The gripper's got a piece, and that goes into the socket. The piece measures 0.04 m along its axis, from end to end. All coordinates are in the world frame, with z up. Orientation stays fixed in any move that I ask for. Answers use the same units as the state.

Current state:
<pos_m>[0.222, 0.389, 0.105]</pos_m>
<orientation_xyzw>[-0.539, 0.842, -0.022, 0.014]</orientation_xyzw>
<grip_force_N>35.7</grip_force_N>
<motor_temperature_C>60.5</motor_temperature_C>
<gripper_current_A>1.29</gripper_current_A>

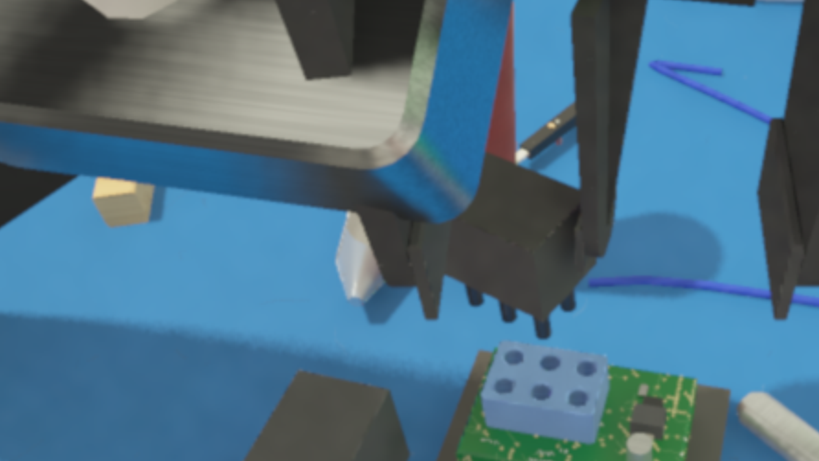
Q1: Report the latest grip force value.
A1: 35.7 N
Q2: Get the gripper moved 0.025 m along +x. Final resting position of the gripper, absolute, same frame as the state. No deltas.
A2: [0.247, 0.389, 0.105]
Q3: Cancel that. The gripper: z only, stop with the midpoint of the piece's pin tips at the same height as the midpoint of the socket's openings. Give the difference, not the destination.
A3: [0.000, 0.000, -0.035]
